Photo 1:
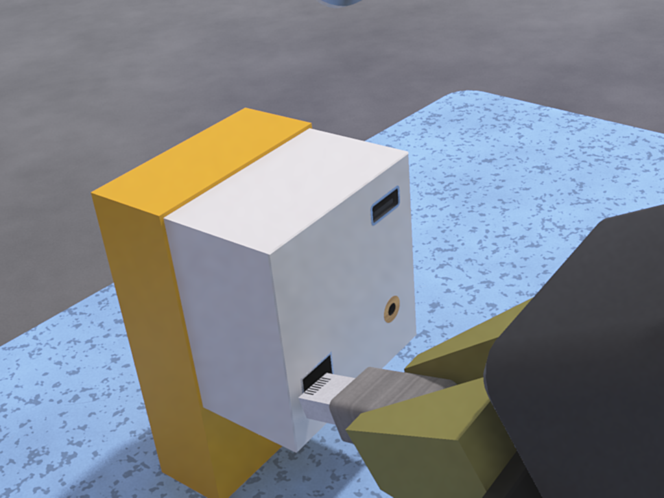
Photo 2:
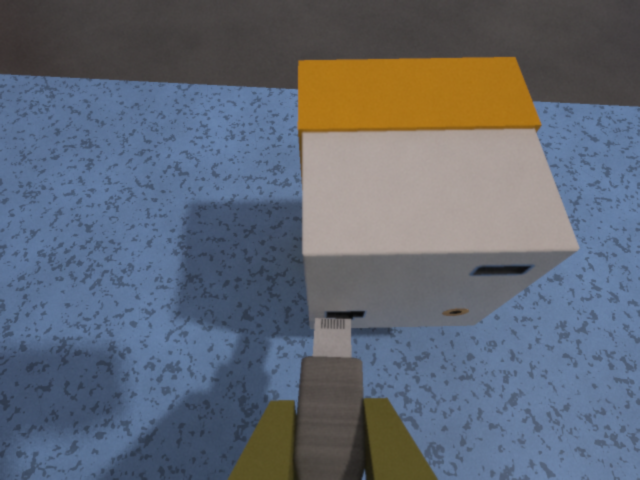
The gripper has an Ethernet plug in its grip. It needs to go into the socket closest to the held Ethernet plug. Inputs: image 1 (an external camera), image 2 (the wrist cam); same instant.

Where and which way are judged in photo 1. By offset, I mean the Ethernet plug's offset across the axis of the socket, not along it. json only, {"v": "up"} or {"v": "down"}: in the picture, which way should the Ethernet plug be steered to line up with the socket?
{"v": "up"}

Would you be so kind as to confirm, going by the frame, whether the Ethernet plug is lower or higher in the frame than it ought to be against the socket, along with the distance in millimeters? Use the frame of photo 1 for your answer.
Lower, 4.6 mm

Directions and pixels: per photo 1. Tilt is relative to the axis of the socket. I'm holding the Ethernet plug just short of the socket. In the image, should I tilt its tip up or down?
Up

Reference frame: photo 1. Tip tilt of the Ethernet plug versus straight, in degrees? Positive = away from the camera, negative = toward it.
+15.7°

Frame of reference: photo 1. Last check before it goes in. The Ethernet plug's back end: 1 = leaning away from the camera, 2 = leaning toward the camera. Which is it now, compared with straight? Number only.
2

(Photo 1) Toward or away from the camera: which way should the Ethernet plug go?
Away from the camera

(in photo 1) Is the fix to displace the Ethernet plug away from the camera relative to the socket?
Yes

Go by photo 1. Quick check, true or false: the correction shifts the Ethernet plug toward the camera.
False
